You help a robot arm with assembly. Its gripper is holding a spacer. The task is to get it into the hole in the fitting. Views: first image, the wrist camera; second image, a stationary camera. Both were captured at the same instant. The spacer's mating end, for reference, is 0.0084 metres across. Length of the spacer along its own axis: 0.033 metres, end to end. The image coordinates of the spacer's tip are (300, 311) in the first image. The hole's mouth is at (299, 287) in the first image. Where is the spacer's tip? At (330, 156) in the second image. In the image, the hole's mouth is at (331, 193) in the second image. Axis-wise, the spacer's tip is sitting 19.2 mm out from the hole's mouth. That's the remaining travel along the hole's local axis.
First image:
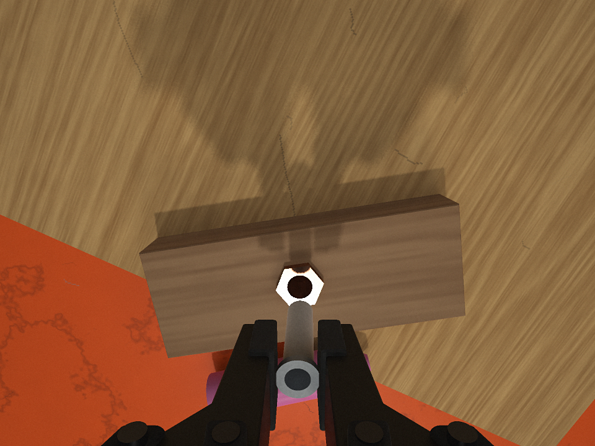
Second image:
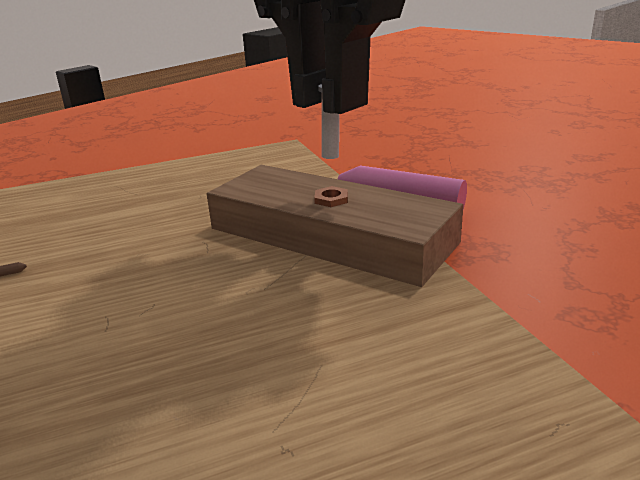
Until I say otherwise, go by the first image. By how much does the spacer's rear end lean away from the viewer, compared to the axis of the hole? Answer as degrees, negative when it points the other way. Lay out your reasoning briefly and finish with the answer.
If it were straight, the spacer would be seen about 28° from end-on
It's seen about 30° from end-on
Its rear end leans 30 - 28 = 2° away from the viewer, so its tip points toward the viewer
So: 2
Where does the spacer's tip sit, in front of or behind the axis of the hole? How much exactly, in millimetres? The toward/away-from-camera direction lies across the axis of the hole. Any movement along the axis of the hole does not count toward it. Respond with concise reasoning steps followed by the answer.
The first image: tip at (300, 311), hole at (299, 287)
The second image: tip at (330, 156), hole at (331, 193)
Let g be the gap along the axis, d the offset away from the first image's camera, and s the offset to the right in the first image
s ≈ 0.0 mm
In the first image it looks 8.1 mm out along the axis: 0.41 g + 0.91 d = 8.1
In the second image it looks 17.7 mm out along the axis: 0.92 g + 0.3 d + 0.26 s = 17.7
Solving: g = 19.2 mm, d = 0.3 mm
So: behind, 0.3 mm
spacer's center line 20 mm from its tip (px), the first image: (298, 348)
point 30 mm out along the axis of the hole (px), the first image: (300, 327)
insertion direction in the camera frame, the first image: [0.00, -0.25, 0.97]
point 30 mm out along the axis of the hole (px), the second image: (328, 134)
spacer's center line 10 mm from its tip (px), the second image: (330, 135)
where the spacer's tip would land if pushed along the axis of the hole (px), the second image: (331, 193)
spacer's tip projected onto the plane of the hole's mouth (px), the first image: (299, 288)
